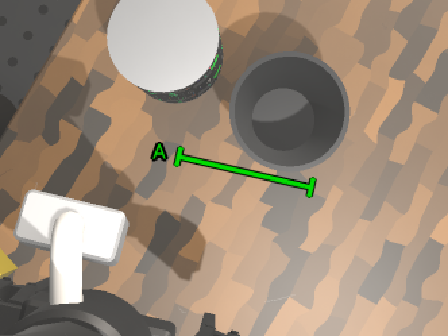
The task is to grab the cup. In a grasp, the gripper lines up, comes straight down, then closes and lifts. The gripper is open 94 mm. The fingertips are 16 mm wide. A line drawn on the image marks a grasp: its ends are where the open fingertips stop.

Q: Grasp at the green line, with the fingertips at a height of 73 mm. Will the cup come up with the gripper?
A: No.
